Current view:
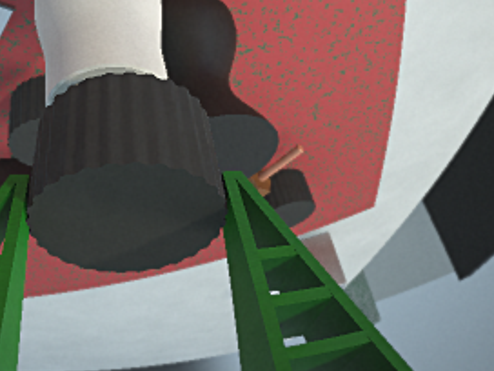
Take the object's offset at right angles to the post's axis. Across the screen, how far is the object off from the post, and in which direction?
2.2 mm to the right
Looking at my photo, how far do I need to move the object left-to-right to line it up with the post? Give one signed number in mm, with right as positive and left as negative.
-2.2 mm
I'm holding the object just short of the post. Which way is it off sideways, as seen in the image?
Right.
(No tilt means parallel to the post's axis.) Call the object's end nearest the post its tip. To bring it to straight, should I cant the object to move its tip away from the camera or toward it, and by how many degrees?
Tip toward the camera, 7°
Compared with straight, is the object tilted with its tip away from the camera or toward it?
It's tilted with its tip away from the camera.
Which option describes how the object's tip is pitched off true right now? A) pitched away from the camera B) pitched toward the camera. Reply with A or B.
A
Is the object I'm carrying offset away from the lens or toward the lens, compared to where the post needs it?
It's offset toward the lens.
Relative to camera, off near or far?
Near
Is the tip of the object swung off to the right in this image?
Yes.
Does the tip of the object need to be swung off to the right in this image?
No.
